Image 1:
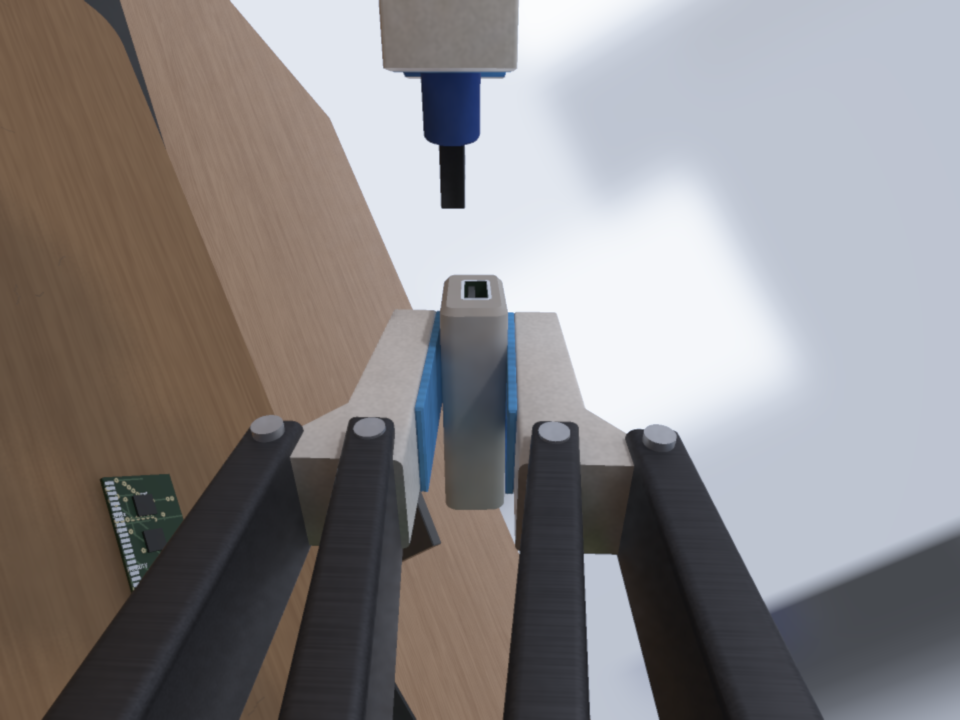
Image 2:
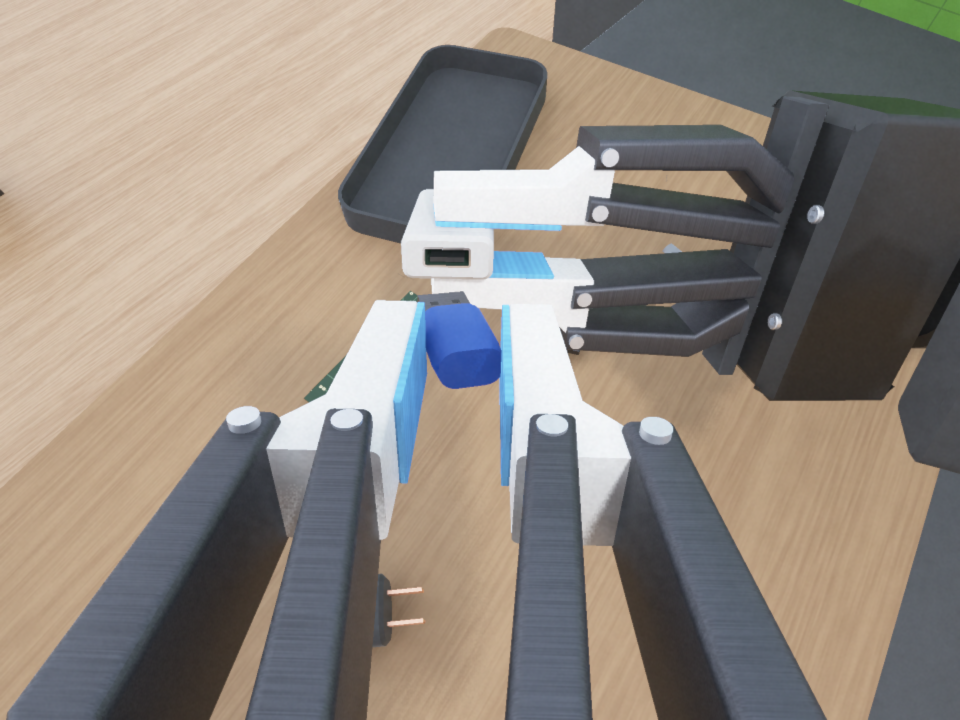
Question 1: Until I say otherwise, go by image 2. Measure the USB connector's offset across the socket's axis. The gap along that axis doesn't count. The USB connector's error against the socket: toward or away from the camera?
Away

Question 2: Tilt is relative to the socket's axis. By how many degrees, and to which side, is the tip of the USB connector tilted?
15.4° to the left

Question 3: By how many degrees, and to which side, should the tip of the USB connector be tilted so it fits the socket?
15.4° to the right

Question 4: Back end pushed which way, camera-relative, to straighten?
Away from the camera.

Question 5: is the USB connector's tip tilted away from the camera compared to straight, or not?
yes

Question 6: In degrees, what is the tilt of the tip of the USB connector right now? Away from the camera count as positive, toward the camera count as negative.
+3.2°
